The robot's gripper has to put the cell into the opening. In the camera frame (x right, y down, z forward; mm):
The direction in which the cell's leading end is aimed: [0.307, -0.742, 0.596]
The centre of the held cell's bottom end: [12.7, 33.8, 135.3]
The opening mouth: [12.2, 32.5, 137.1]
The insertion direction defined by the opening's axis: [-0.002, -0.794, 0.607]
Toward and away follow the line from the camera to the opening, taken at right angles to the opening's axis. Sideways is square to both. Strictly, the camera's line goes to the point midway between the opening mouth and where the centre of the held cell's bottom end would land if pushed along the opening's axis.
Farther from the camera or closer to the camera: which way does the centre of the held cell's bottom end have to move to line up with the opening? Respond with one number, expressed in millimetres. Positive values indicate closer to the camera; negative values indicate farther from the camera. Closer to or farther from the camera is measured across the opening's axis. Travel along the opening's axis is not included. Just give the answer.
-1
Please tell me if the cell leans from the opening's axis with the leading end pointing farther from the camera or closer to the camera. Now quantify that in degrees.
Farther, 3°
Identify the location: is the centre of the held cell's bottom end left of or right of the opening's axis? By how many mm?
Right, 1 mm
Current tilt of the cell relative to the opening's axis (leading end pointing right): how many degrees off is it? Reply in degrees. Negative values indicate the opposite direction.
+18
